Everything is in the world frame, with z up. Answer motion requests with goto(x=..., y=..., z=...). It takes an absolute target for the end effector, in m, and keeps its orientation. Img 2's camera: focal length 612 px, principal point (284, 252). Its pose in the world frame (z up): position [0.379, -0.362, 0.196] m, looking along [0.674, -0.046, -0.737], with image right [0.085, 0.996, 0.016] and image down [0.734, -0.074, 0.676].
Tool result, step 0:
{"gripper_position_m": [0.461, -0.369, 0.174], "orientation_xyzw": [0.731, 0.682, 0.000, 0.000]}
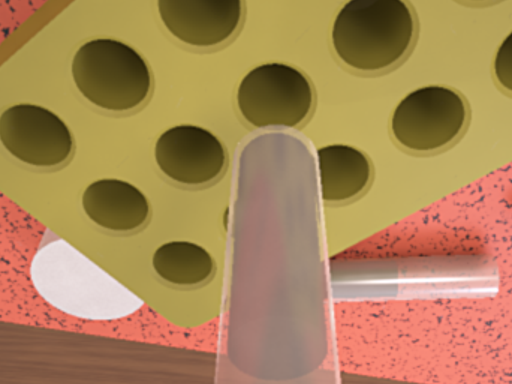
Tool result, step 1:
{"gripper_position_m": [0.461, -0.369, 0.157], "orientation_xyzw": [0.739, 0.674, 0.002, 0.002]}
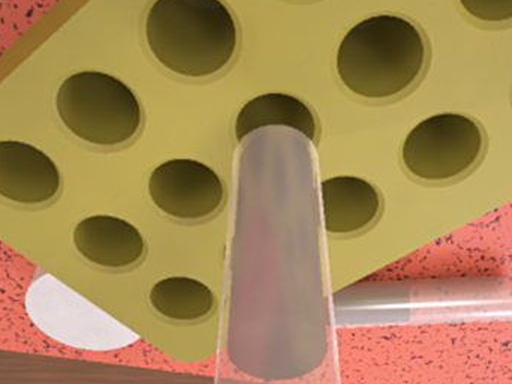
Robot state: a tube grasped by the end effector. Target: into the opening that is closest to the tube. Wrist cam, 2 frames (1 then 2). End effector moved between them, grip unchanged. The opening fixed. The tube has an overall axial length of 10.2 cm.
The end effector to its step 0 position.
goto(x=0.461, y=-0.369, z=0.174)
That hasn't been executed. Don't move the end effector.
goto(x=0.461, y=-0.369, z=0.157)
